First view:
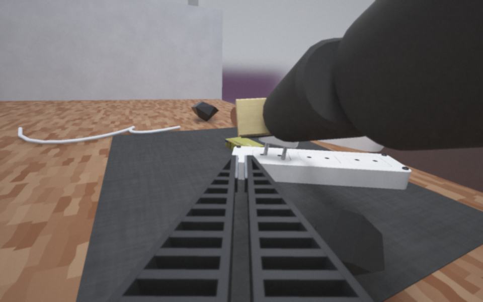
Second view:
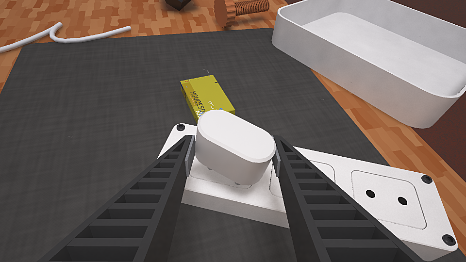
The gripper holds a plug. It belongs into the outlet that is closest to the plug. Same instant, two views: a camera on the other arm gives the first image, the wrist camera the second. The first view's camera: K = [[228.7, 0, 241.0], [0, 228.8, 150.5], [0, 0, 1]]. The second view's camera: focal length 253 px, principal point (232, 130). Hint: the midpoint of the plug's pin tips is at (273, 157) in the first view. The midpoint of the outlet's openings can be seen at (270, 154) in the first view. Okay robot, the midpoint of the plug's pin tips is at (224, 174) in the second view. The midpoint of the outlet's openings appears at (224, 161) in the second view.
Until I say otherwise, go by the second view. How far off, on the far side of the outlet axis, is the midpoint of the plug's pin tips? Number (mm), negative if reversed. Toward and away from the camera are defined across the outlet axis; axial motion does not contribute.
-10.6

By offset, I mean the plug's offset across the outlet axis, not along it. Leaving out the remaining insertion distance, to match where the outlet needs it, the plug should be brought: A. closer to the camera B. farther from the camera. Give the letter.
B

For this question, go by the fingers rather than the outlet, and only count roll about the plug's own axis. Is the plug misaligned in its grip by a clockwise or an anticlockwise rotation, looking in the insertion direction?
Clockwise

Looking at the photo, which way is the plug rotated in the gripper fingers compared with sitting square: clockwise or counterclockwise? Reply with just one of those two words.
clockwise

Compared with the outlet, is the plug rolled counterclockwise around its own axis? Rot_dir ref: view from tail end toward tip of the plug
No

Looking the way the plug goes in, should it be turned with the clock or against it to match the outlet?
Against it

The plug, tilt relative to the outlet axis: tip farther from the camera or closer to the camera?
Farther

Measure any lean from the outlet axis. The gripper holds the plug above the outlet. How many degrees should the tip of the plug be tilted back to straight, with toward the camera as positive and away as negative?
+2°

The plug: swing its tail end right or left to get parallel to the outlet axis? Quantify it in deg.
Left, 6 degrees
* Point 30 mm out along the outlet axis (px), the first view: (273, 128)
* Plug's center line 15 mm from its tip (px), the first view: (276, 143)
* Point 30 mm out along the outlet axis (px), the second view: (227, 130)
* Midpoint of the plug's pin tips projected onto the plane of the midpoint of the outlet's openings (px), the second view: (224, 175)
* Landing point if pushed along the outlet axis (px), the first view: (273, 158)

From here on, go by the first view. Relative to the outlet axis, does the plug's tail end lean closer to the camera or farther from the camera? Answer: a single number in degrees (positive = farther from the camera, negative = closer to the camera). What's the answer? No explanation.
-1

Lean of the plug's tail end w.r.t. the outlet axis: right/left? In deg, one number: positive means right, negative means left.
+7

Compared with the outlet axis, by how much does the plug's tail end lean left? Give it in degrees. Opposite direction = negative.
-7
